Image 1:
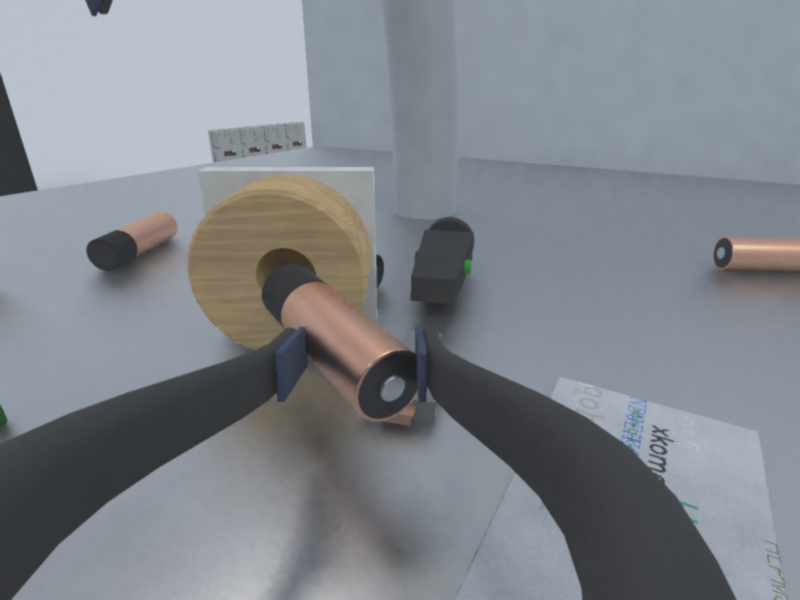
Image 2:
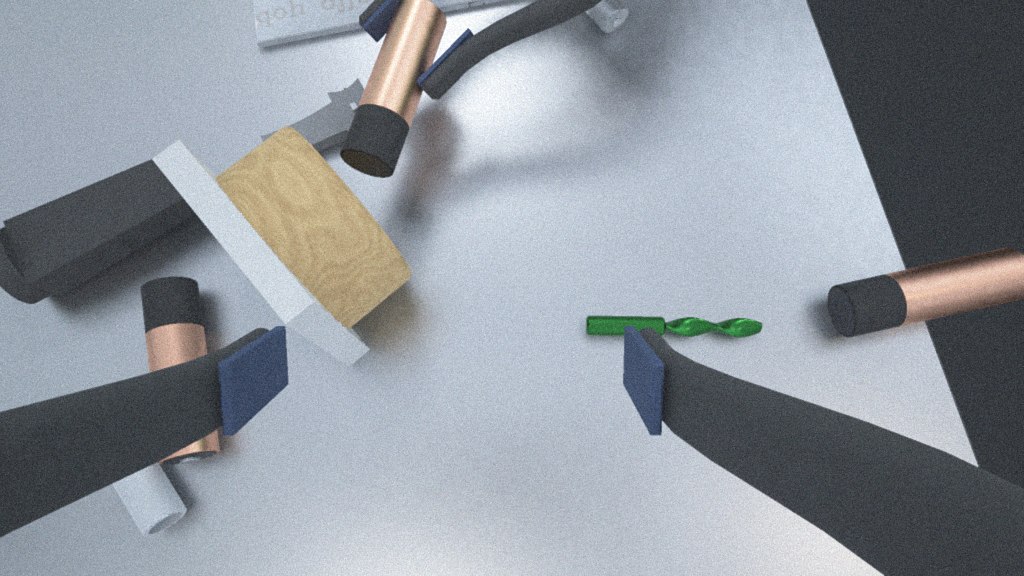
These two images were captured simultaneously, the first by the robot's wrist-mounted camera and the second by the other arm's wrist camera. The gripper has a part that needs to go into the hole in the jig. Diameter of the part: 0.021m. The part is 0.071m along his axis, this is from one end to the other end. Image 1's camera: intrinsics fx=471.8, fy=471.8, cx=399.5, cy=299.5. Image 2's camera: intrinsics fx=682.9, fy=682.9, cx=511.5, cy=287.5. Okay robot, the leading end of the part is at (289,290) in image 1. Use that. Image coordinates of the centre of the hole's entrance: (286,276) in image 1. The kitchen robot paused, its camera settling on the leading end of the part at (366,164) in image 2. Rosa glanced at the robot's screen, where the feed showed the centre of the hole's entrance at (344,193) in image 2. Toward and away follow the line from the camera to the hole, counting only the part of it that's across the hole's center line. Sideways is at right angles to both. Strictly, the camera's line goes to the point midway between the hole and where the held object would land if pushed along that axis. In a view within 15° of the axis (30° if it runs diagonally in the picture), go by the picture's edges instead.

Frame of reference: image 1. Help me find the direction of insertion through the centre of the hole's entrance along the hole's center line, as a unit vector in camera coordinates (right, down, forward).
[0.00, -0.42, 0.91]
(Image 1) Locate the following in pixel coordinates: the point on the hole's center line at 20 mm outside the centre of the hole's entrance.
(274,297)
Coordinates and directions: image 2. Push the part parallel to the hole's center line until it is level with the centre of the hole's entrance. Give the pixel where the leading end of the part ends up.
(338,186)
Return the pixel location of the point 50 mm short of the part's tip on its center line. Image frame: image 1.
(353,351)
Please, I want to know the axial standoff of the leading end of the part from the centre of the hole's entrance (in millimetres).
13.5 mm
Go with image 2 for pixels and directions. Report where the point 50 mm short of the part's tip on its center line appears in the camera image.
(407,55)
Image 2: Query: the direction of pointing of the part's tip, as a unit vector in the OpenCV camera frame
[-0.26, 0.92, -0.28]
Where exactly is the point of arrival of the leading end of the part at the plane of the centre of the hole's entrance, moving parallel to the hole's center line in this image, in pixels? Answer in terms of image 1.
(296,277)
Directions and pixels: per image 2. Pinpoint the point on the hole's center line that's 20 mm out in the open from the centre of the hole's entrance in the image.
(386,161)
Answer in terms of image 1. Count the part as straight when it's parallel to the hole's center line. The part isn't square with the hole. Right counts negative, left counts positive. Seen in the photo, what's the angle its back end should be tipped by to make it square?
28°
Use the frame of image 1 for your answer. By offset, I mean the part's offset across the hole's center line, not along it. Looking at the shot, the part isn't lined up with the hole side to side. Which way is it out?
Right
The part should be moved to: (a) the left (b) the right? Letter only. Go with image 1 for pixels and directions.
a
